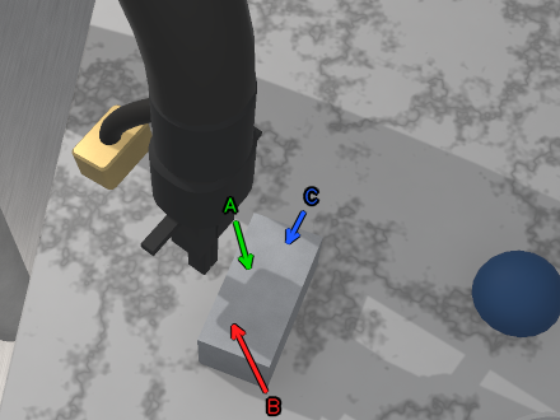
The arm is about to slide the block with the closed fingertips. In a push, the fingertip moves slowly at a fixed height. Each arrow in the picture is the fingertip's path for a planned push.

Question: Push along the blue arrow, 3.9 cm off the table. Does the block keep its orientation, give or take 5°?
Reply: Yes
